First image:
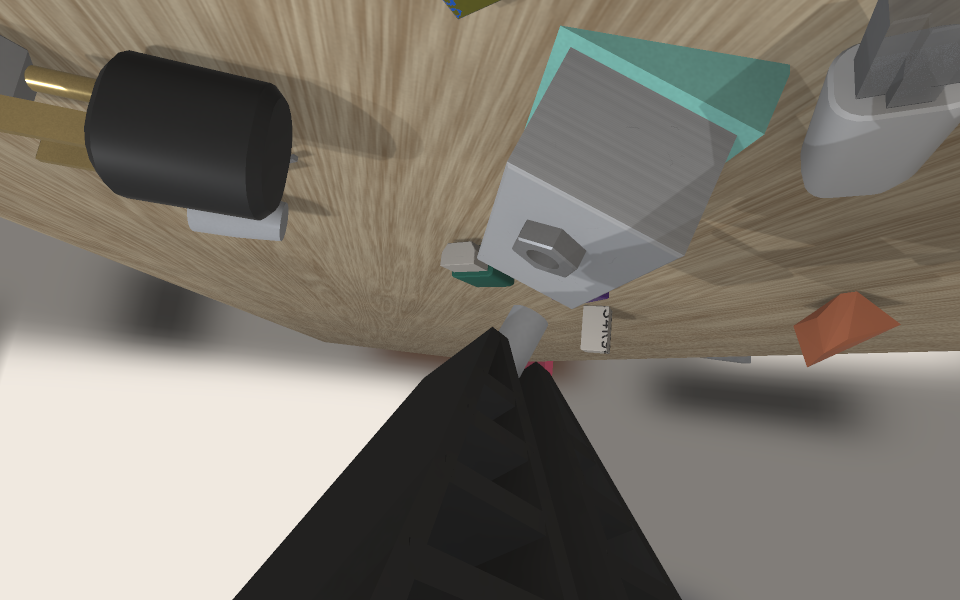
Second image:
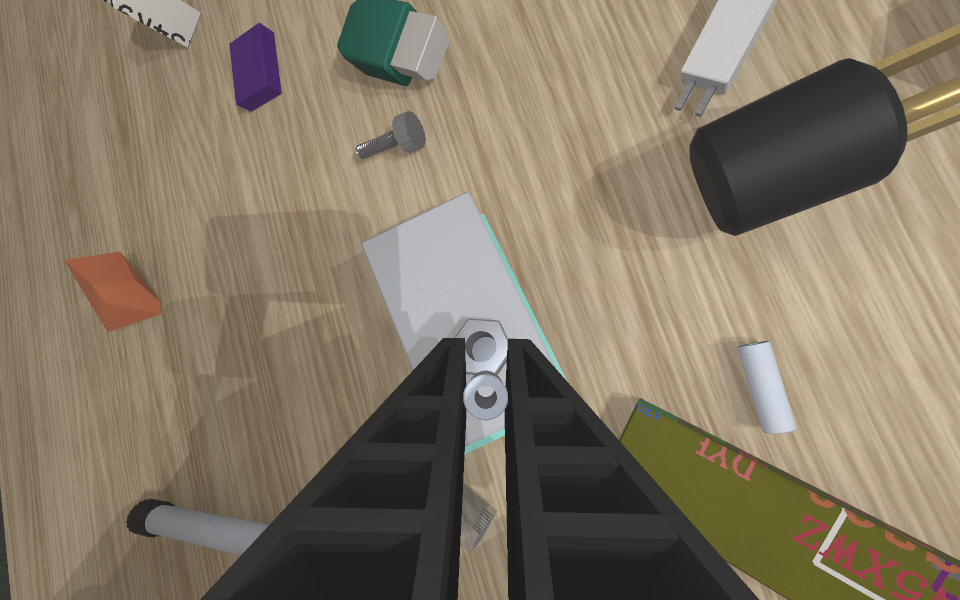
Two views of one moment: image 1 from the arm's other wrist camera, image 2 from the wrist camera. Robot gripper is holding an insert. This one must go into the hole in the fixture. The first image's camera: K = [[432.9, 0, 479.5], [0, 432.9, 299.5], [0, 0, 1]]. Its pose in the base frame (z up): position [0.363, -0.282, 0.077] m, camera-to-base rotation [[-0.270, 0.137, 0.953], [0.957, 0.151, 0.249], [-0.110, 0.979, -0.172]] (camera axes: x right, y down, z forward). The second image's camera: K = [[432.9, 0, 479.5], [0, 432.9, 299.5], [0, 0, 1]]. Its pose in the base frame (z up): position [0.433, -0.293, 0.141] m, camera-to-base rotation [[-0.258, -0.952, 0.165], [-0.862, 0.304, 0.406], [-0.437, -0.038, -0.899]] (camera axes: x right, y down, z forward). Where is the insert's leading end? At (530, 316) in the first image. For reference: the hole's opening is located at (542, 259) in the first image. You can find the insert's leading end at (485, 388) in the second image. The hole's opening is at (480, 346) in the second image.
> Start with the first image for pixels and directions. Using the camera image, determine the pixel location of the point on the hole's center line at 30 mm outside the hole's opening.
(470, 400)
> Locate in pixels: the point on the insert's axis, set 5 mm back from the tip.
(516, 341)
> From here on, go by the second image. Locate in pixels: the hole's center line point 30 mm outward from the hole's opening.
(458, 327)
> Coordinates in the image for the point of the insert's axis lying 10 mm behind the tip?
(485, 392)
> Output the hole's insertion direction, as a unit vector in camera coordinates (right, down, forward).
[0.12, 0.21, 0.97]
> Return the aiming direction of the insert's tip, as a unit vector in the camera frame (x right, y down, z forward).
[0.01, 0.13, 0.99]
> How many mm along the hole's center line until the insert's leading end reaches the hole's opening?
13 mm
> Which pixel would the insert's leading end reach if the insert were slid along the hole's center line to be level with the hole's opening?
(492, 388)
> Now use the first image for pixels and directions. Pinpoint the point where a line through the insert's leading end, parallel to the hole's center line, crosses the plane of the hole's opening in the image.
(563, 250)
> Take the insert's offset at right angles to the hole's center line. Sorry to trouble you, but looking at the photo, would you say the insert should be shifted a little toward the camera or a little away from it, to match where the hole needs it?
away
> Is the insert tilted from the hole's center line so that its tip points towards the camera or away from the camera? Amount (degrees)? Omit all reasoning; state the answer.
7 degrees away
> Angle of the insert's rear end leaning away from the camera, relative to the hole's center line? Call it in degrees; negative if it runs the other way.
-7
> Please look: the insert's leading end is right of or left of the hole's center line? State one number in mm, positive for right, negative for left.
+3
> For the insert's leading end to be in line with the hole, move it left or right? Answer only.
Left
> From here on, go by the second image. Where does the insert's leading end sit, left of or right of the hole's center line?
Right
